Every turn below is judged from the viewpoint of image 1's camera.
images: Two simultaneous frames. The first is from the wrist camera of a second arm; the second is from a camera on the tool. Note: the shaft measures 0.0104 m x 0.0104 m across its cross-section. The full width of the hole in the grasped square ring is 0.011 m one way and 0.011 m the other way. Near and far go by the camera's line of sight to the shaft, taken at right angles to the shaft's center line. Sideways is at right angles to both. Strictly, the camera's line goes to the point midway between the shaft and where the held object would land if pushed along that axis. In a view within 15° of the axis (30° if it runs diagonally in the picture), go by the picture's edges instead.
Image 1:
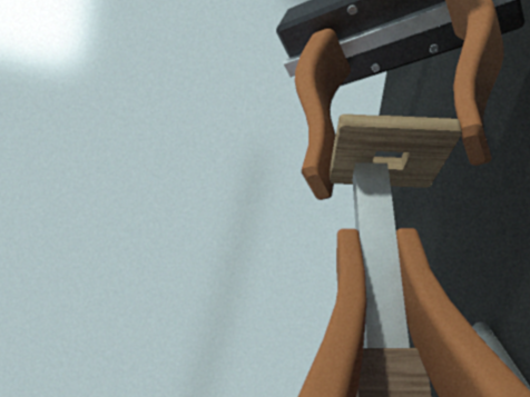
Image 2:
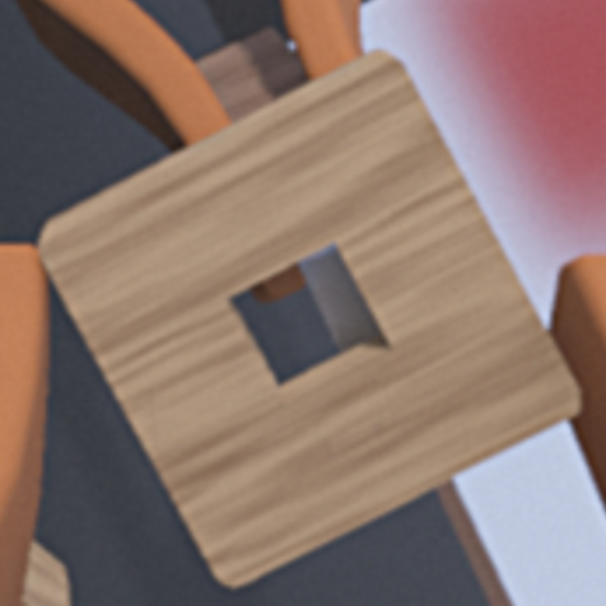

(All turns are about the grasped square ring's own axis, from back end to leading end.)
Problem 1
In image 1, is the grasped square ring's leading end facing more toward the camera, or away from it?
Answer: Toward

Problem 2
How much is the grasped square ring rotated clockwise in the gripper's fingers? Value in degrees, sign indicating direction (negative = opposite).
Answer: 29
